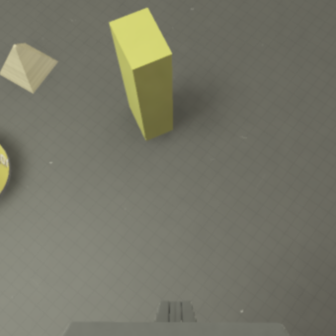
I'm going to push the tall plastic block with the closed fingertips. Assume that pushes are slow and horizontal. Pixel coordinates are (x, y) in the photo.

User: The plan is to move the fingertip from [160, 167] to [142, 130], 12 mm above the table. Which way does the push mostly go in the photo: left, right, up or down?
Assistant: up

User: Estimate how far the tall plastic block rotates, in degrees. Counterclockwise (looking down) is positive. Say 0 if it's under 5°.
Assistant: -18
